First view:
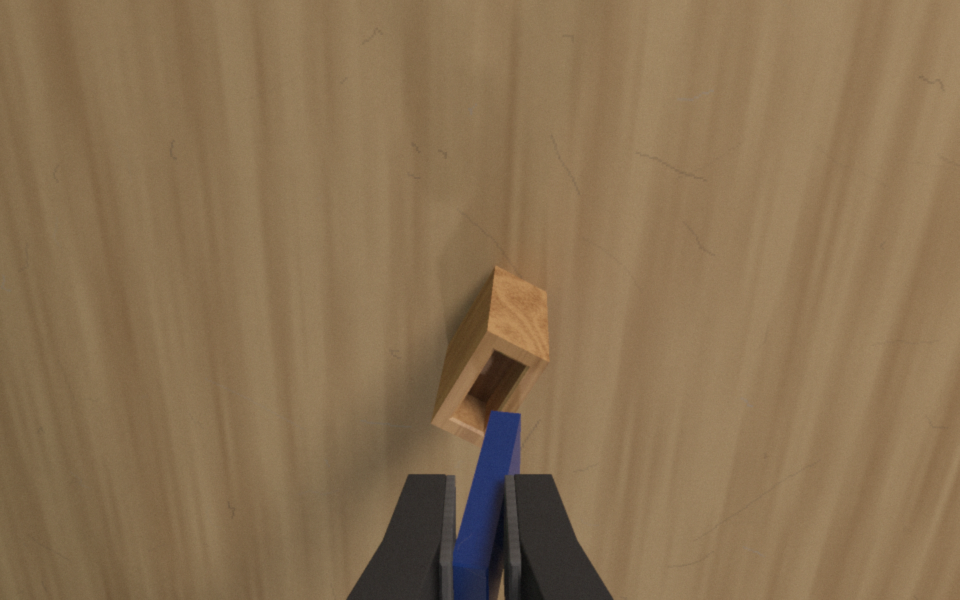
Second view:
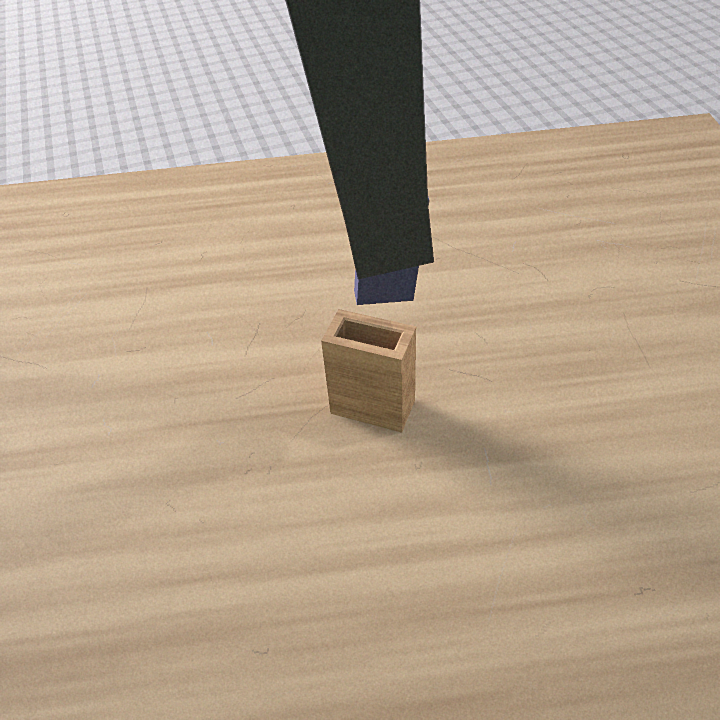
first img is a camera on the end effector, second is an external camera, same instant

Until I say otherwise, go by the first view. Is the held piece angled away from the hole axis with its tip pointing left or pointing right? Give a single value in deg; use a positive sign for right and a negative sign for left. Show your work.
Tip at [506, 445]
30 mm back along its center line: [479, 565]
If it were straight, that would be at [500, 556]
The difference has a component of 20.2 px left
At about 6.38 px/mm, that's 20.2 / 6.38 = 3.2 mm
Its rear end leans asin(3.2 / 30) = 6° that way, so its tip points right
So: +6
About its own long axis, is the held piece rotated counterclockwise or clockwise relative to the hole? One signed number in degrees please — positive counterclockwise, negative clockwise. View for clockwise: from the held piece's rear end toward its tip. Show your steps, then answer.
Across its tip, its midline runs from [491, 443] to [520, 446]
Matched to the hole, that would run from [493, 438] to [518, 452]
So it's rolled about 28° counterclockwise
So: +28
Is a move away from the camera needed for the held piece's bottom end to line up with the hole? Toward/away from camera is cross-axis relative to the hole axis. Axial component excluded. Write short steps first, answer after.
The first view: tip at [506, 445], hole at [488, 393]
The second view: tip at [383, 296], hole at [368, 333]
Let g be the gap along the axis, d the offset away from the first view's camera, and s the offset to the right in the first view
s ≈ 4.2 mm
In the first view it looks 9.4 mm out along the axis: 0.52 g + 0.86 d - 0.02 s = 9.4
In the second view it looks 10.3 mm out along the axis: 0.7 g + 0.04 d + 0.72 s = 10.3
Solving: g = 10.1 mm, d = 4.9 mm
So: no
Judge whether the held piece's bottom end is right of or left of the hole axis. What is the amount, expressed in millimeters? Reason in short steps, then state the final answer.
Tip at [506, 445], hole at [488, 393]
Gap along the axis ≈ 10.2 mm
Pushed straight in, it lands at [507, 416]
Its miss has a component of 21.0 px right
Scale that way ≈ 4.95 px/mm
Offset = 21.0 / 4.95 = 4.2 mm
So: 4.2 mm right
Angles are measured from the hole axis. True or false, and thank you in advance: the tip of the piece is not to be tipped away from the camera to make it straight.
False
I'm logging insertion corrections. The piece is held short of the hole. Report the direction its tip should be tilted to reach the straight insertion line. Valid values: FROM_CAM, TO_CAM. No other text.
FROM_CAM
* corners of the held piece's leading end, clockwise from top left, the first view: [491, 409], [521, 412], [520, 479], [492, 476]
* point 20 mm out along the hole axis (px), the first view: [482, 451]
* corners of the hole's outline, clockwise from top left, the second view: [344, 318], [402, 331], [394, 349], [335, 335]
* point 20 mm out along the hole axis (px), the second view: [366, 282]
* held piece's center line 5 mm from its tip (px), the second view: [384, 284]
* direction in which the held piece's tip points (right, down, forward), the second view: [-0.04, 0.59, 0.80]
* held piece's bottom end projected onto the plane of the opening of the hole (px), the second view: [384, 321]
